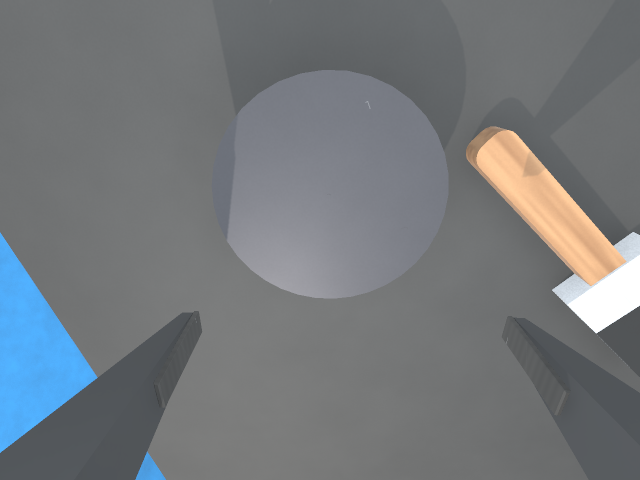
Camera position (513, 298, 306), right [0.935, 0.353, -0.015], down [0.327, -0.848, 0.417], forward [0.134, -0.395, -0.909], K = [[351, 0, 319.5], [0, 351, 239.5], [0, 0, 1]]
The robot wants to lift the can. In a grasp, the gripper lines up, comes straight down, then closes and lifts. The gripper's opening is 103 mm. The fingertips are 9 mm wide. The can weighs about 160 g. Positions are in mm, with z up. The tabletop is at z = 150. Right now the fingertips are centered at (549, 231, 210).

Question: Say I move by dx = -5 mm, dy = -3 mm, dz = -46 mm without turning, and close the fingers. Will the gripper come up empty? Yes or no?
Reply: Yes
